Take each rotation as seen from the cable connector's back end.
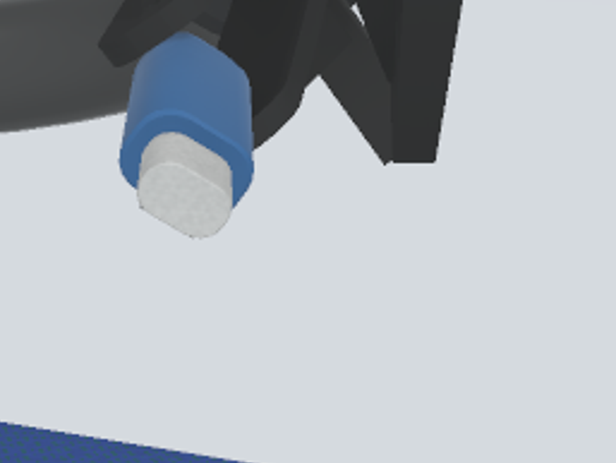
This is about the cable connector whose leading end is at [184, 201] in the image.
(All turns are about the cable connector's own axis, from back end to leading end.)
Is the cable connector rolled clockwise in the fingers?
Yes

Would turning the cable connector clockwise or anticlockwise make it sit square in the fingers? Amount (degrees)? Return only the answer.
Anticlockwise, 20°
